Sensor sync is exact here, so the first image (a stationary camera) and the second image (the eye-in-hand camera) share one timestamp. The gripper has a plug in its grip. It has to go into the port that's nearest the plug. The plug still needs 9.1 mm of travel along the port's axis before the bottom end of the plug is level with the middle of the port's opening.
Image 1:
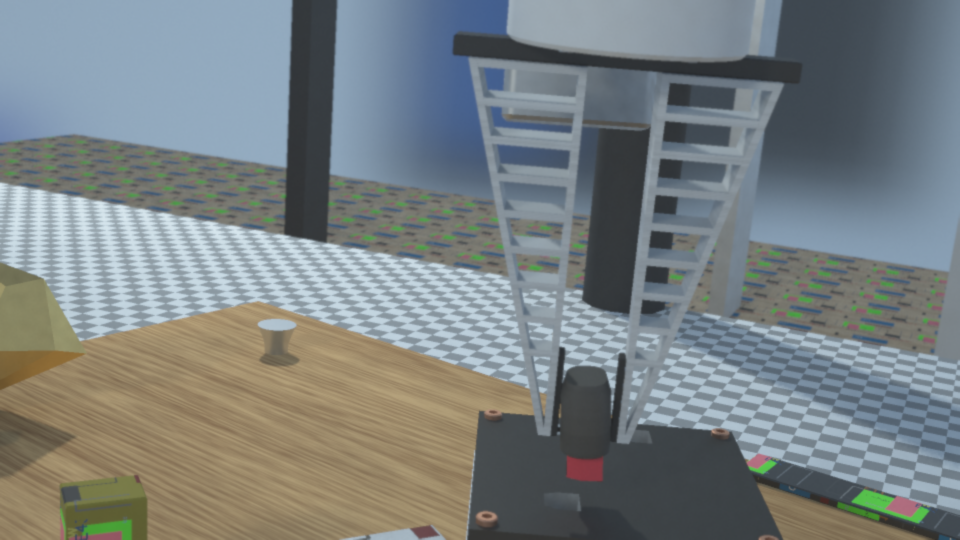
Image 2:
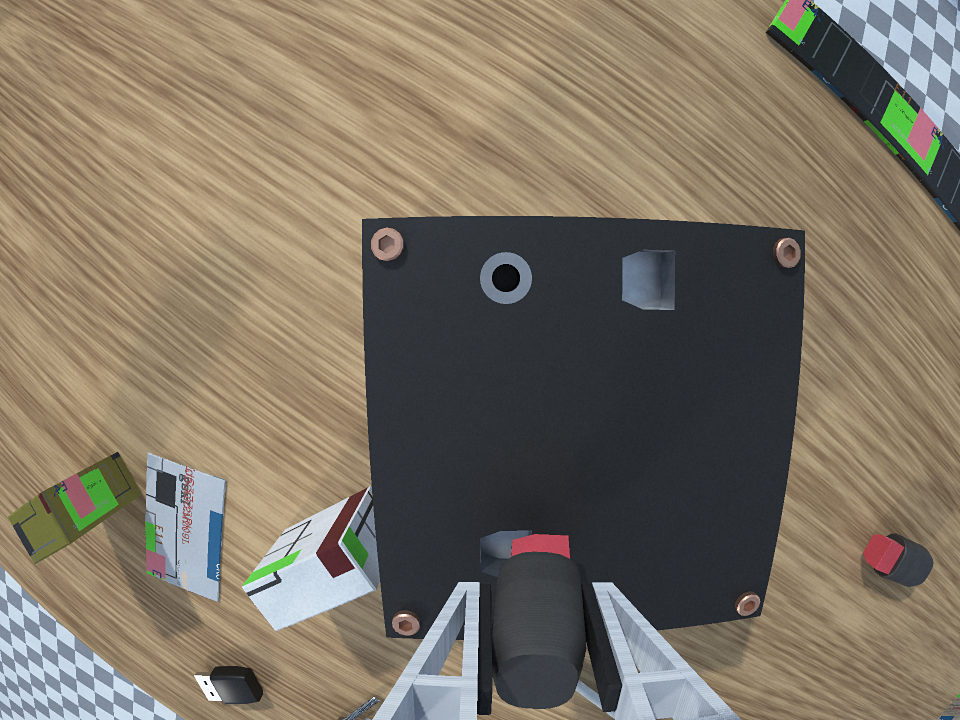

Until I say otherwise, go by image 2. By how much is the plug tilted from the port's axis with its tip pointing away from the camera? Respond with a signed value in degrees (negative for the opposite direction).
-8
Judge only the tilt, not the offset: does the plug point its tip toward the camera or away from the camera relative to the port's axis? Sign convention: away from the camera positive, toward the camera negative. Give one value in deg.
-8
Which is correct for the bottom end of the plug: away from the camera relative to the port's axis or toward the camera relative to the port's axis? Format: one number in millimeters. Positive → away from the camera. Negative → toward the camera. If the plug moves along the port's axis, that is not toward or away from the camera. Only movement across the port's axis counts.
-3.6
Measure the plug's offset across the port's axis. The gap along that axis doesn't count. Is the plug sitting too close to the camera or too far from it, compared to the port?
Too close
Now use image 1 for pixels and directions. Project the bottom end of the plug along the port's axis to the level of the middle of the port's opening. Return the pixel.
(581, 496)
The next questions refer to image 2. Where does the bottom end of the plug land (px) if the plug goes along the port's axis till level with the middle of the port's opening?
(535, 537)
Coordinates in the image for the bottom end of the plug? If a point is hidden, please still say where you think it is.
(538, 557)
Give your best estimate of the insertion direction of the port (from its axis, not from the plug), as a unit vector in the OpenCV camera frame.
[-0.01, -0.15, 0.99]
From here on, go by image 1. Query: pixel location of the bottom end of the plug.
(584, 470)
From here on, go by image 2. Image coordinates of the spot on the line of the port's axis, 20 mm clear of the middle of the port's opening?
(508, 603)
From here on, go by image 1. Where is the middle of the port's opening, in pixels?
(561, 501)
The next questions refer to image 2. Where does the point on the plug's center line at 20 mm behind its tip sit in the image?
(537, 622)
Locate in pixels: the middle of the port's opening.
(505, 555)
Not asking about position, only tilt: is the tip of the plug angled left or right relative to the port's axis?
Right
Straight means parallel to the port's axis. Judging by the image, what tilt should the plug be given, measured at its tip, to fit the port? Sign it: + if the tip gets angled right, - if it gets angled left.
-6°
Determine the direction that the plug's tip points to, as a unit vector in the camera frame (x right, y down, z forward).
[0.07, -0.29, 0.95]
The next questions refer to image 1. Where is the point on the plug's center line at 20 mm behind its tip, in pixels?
(585, 416)
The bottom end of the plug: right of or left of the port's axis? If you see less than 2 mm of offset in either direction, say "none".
Right
